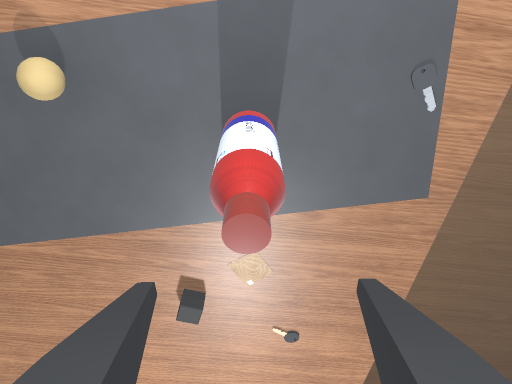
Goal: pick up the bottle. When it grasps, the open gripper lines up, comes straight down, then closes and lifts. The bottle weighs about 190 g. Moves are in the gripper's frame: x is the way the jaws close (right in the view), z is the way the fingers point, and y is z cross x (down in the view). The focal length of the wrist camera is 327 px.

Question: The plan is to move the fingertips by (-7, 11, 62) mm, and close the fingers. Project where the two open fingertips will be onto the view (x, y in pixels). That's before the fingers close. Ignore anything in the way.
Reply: (173, 224) and (313, 221)

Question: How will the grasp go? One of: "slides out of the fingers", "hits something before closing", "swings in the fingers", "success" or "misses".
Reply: success

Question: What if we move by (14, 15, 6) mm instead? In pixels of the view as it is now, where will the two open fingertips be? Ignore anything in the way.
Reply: (195, 301) and (380, 298)

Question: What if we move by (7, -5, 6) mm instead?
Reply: (174, 269) and (371, 266)

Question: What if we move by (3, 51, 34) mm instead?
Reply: (190, 308) and (334, 305)

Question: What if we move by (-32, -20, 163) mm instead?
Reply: (164, 122) and (266, 120)

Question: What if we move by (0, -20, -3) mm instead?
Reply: (145, 255) and (366, 251)

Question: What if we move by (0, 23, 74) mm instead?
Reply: (190, 228) and (320, 226)

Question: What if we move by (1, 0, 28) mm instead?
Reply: (172, 245) and (343, 242)

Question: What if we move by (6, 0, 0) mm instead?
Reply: (170, 287) and (372, 284)
